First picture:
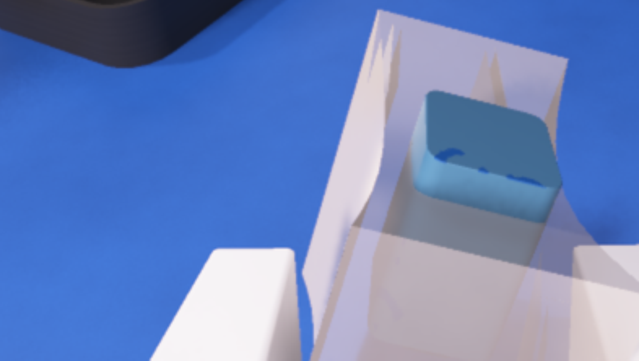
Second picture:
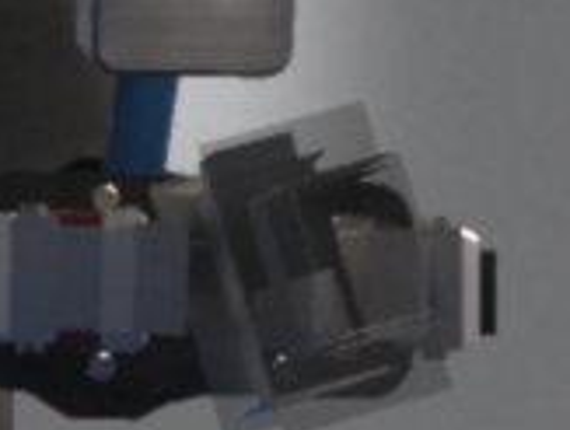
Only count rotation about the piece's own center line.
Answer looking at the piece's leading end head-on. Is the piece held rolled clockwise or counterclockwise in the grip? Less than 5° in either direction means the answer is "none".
counterclockwise
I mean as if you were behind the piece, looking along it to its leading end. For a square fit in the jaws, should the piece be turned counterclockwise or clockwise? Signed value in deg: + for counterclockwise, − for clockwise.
17
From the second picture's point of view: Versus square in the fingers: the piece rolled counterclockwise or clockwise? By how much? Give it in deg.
17° counterclockwise
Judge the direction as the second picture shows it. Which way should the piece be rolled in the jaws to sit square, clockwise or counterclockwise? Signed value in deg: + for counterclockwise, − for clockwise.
-17
